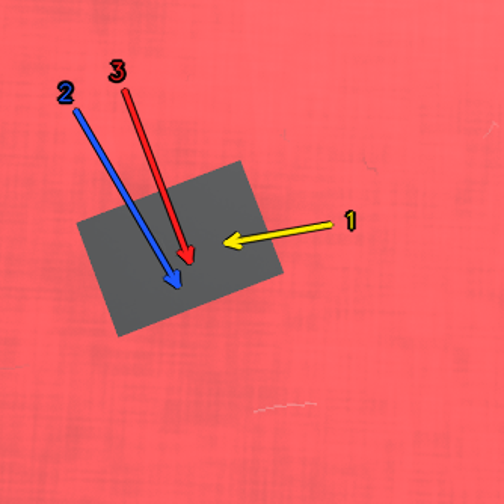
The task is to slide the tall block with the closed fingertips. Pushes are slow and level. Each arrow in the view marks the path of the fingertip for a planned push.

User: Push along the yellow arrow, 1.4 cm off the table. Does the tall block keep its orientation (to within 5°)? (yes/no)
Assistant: yes
